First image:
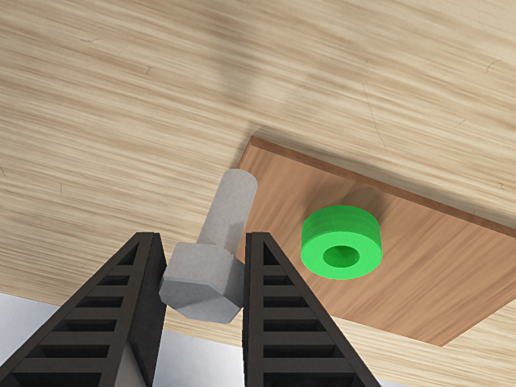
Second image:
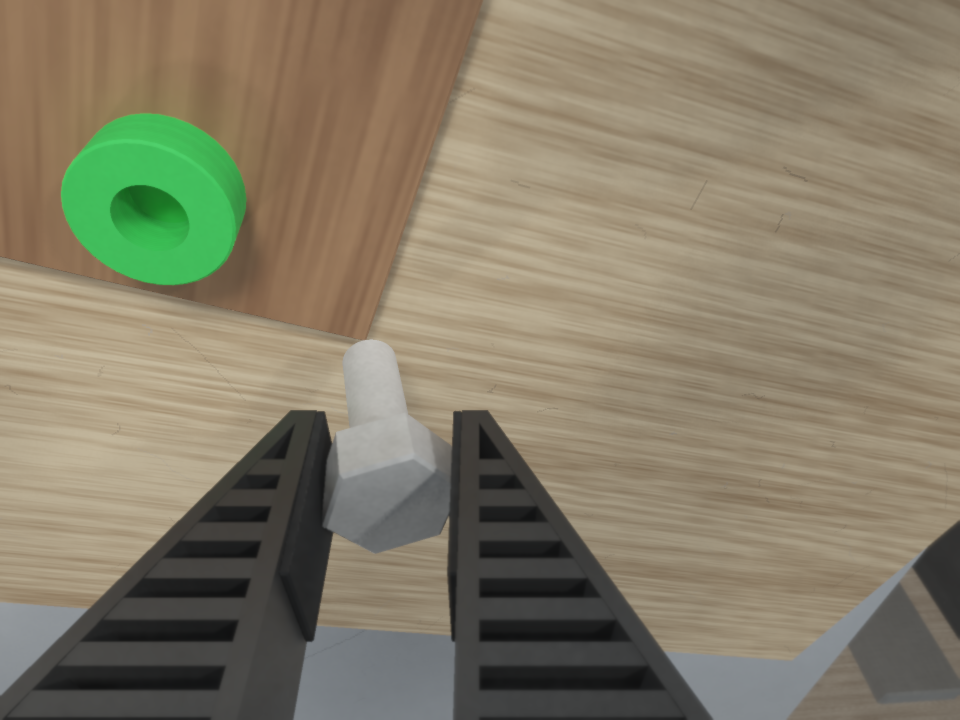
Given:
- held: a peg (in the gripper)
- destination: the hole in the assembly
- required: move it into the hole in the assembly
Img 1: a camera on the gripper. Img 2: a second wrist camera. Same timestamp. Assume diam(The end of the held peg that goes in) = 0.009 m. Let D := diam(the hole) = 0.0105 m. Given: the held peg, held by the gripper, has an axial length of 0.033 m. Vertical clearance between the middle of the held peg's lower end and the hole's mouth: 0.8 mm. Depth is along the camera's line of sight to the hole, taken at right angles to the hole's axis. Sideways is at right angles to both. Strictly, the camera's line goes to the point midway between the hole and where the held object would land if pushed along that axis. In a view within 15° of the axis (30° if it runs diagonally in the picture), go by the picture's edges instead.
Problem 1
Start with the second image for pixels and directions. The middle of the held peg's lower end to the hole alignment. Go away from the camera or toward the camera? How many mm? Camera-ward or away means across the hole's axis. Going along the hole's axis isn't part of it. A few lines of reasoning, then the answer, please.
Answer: The second image: tip at (369, 361), hole at (150, 219)
The first image: tip at (239, 181), hole at (341, 256)
Let g be the gap along the axis, d the offset away from the second image's camera, and s the offset to the right in the second image
s ≈ 36.4 mm
In the second image it looks 3.8 mm out along the axis: 0.56 g + 0.79 d - 0.24 s = 3.8
In the first image it looks -18.5 mm out along the axis: 0.79 g - 0.53 d - 0.3 s = -18.5
Solving: g = 0.7 mm, d = 15.4 mm
Final answer: toward, 15.4 mm

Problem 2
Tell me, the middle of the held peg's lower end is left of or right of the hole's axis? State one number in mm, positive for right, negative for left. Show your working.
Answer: Tip at (369, 361), hole at (150, 219)
Gap along the axis ≈ 0.8 mm
Pushed straight in, it lands at (369, 358)
Its miss has a component of 244.7 px right
Scale that way ≈ 6.73 px/mm
Offset = 244.7 / 6.73 = 36.4 mm
Final answer: 36.4

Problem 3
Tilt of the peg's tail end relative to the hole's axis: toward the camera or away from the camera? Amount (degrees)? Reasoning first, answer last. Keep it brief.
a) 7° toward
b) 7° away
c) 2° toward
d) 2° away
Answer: Tip at (369, 361)
30 mm back along its center line: (390, 490)
If it were straight, that would be at (361, 504)
The difference has a component of 17.3 px toward the camera
At about 4.96 px/mm, that's 17.3 / 4.96 = 3.5 mm
Its tail end leans asin(3.5 / 30) = 7° that way, so its tip points away from the camera
Final answer: a

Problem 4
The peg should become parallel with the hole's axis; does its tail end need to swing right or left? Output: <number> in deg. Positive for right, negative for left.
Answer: -6

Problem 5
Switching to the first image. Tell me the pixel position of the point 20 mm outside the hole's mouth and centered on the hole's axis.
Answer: (343, 319)

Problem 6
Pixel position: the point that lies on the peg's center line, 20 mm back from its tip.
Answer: (216, 248)

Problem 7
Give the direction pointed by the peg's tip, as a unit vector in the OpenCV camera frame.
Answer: [0.22, -0.74, 0.63]

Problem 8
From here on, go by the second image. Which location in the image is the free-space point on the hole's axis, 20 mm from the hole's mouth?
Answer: (103, 301)

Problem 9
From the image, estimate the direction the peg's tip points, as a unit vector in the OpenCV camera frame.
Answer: [-0.22, -0.58, 0.79]

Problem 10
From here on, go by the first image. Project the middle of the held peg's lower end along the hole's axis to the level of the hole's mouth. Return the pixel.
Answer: (240, 179)

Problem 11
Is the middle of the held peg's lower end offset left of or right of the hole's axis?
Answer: left

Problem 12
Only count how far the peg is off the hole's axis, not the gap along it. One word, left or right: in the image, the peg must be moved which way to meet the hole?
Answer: right
